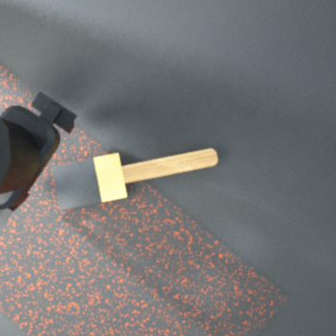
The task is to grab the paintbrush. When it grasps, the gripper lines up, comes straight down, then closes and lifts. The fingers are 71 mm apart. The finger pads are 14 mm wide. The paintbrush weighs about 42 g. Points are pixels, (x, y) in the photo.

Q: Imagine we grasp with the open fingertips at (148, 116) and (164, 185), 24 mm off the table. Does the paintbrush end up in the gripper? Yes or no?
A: No
